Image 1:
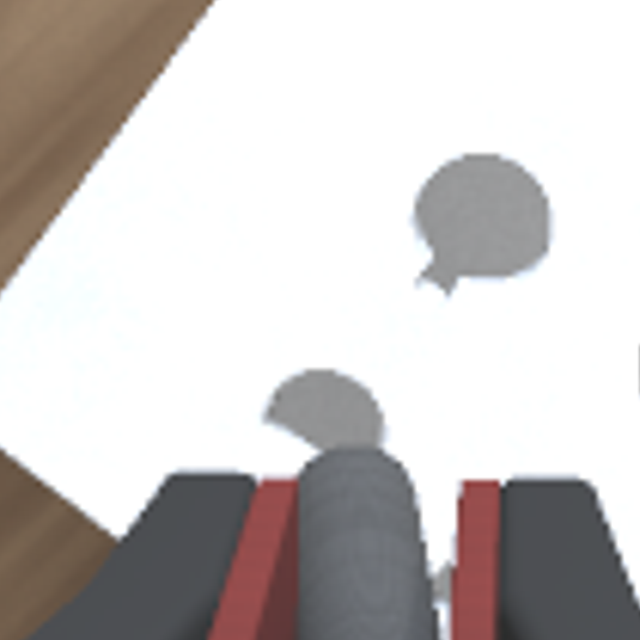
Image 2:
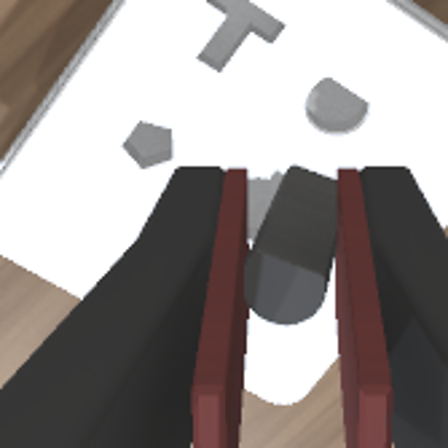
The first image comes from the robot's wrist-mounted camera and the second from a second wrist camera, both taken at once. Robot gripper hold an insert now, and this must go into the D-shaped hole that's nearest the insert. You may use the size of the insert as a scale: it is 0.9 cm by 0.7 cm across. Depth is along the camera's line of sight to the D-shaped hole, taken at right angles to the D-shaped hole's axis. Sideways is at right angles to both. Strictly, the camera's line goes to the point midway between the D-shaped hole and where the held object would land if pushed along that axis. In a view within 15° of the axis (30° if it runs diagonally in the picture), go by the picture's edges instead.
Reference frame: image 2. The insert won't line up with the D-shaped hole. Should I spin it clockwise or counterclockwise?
Spin it 18° clockwise.

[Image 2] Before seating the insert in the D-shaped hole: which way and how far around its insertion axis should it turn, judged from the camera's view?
clockwise 18°

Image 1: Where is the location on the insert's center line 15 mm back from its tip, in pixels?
[365, 620]

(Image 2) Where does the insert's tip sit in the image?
[314, 191]

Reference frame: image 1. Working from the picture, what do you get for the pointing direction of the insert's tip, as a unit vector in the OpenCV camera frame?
[-0.13, -0.26, 0.96]

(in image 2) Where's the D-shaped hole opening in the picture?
[338, 104]

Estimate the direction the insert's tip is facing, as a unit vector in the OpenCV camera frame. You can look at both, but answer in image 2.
[0.14, -0.14, 0.98]

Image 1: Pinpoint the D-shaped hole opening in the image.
[322, 433]

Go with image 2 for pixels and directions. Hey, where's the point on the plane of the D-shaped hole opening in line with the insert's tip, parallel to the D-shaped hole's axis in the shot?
[299, 119]

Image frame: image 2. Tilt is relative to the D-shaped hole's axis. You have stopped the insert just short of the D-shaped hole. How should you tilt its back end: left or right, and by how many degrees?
Right, 10°

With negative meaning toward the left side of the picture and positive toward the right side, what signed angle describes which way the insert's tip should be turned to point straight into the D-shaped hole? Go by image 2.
-10°

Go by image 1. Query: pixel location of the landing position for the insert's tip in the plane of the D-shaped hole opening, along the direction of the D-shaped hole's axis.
[395, 409]

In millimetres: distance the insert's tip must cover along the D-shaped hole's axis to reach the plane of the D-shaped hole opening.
22.1 mm

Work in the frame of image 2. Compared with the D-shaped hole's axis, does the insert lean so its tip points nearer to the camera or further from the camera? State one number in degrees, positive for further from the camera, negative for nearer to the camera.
12

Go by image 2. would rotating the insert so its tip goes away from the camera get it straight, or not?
no

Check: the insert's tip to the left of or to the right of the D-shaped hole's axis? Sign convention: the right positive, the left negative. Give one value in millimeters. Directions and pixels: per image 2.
-6.1

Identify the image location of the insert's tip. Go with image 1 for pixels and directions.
[351, 503]

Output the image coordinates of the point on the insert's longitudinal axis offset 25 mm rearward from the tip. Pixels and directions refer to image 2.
[286, 273]

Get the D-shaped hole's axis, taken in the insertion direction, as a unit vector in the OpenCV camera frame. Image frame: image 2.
[-0.08, -0.29, 0.95]

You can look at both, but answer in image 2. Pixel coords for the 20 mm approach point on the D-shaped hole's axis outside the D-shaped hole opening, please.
[357, 167]

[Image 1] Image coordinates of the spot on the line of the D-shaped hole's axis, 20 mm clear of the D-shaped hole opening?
[273, 519]

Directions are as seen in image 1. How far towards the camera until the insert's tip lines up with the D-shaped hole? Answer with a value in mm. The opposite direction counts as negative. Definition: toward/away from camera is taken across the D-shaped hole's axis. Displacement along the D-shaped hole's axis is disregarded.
-4.5

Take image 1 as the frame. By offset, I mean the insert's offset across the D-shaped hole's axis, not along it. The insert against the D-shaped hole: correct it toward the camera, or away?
away
